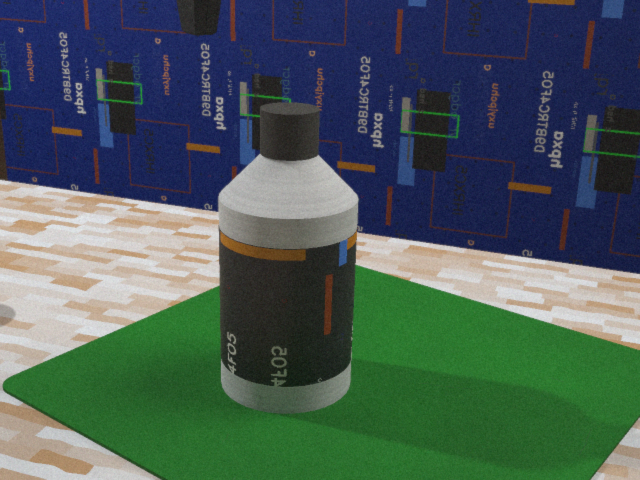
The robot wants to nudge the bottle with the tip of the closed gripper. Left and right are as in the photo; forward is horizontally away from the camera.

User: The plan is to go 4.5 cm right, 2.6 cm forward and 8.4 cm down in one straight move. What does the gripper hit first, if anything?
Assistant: The bottle
